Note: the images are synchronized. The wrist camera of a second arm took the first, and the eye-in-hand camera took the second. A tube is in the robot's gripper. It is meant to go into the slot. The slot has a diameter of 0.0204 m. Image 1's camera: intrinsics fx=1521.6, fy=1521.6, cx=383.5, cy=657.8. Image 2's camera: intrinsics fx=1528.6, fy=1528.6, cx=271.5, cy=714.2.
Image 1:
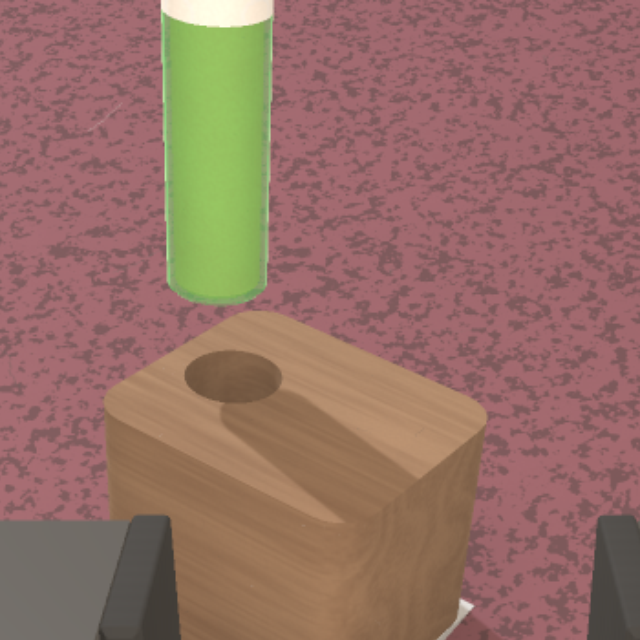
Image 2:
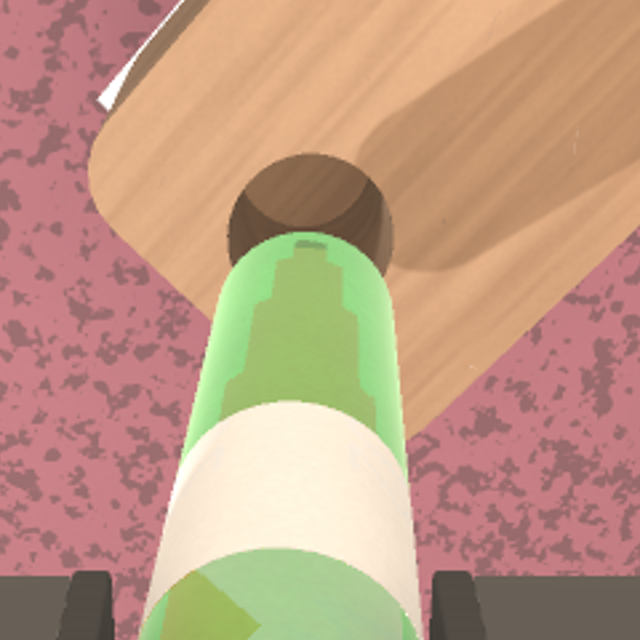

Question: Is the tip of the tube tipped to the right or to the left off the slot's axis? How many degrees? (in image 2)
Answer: Right, 2 degrees
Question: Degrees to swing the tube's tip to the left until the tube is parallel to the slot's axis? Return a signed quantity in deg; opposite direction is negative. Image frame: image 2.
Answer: 2
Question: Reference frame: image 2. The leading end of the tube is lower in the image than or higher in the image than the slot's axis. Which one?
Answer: Lower
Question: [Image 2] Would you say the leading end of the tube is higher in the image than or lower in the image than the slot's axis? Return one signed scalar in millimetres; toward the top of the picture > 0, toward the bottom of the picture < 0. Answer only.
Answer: -3.4
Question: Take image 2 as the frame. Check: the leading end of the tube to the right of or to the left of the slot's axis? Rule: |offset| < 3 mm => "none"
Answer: none
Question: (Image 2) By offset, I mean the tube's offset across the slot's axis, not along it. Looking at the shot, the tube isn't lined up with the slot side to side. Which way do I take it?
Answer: Right
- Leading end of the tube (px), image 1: (217, 285)
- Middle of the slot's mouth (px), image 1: (233, 376)
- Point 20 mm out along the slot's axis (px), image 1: (234, 290)
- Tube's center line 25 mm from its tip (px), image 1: (217, 163)
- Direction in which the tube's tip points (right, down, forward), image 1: [-0.07, 0.76, 0.64]
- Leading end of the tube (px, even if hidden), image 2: (304, 318)
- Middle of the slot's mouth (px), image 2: (310, 240)
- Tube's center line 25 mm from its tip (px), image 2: (299, 396)
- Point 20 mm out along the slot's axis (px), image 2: (314, 286)
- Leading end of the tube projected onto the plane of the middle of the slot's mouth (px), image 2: (301, 268)
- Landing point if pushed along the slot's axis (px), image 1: (216, 373)
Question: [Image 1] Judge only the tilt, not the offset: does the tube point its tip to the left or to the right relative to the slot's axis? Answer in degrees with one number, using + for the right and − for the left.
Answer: 0
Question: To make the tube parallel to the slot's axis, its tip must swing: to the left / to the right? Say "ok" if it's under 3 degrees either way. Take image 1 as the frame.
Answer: ok
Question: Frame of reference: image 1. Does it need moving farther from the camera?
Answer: No.
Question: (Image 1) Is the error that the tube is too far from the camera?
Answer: Yes
